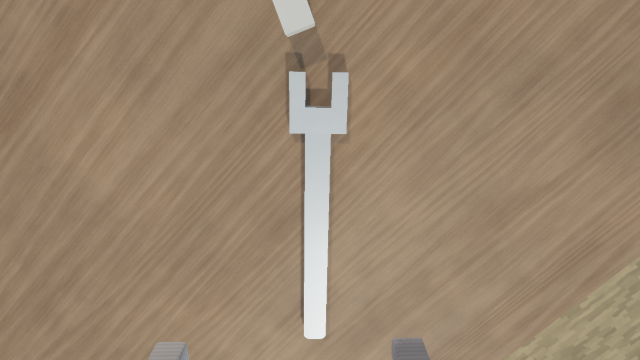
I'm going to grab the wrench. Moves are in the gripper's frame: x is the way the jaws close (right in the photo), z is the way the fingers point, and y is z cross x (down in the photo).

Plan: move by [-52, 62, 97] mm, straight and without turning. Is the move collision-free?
Yes.
